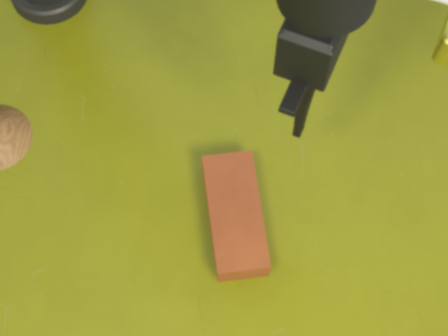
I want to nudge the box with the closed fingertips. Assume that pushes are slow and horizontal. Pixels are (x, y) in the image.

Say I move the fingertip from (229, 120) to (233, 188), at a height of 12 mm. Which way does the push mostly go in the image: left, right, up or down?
down

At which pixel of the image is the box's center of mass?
(235, 215)

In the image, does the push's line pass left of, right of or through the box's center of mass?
Through it

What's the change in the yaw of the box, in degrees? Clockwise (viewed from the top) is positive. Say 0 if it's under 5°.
0
